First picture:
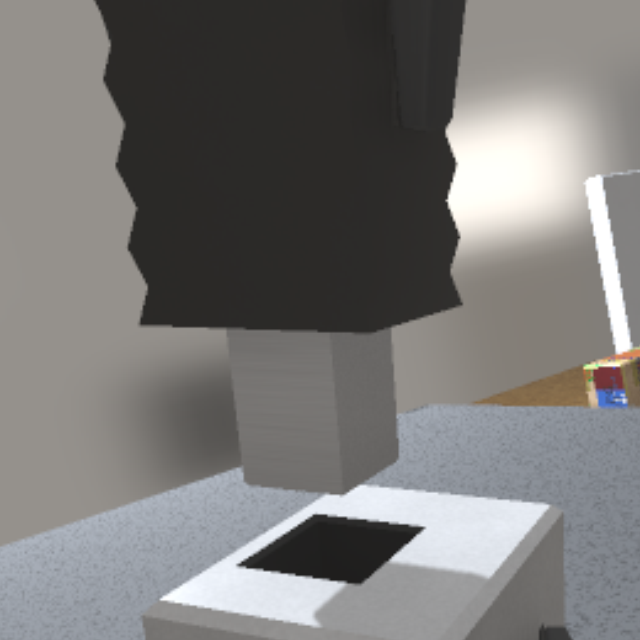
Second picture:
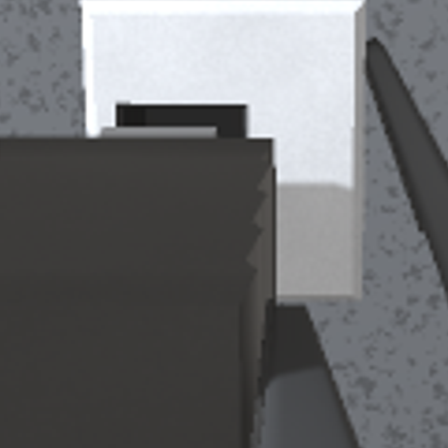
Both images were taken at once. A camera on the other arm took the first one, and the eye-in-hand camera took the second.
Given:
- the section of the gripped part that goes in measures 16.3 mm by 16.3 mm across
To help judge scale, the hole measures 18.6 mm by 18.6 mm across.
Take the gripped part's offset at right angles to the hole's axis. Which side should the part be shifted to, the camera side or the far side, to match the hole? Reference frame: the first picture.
The camera side, 2.7 mm.
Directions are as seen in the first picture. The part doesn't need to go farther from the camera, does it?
No, it doesn't.
